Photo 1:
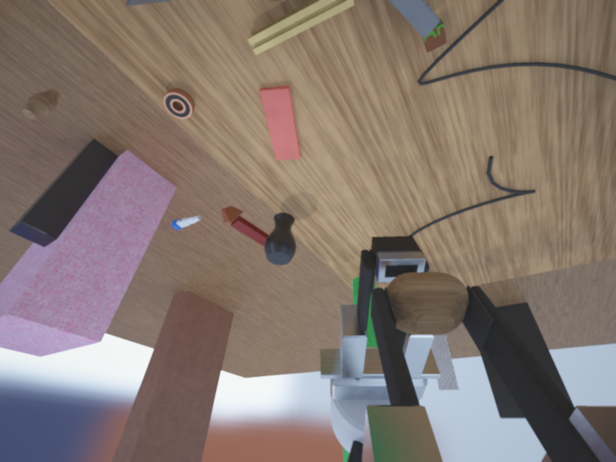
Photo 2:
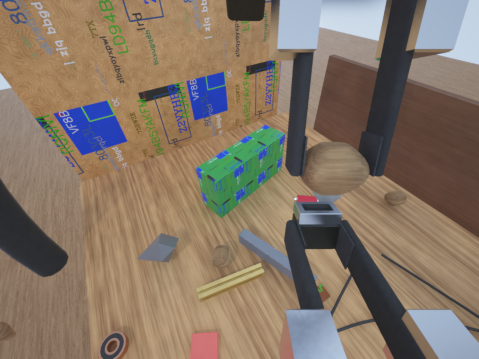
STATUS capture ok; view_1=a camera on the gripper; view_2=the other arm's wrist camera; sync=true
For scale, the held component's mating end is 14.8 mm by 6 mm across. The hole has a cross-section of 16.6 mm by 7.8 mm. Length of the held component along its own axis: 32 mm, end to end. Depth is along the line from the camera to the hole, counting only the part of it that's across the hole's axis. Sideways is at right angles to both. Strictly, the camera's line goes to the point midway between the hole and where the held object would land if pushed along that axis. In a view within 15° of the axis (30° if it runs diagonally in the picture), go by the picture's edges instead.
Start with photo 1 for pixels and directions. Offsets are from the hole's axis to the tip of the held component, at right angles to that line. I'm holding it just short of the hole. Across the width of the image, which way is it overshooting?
To the right.
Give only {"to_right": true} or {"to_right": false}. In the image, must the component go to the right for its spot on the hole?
{"to_right": false}
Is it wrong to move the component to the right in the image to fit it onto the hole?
Yes
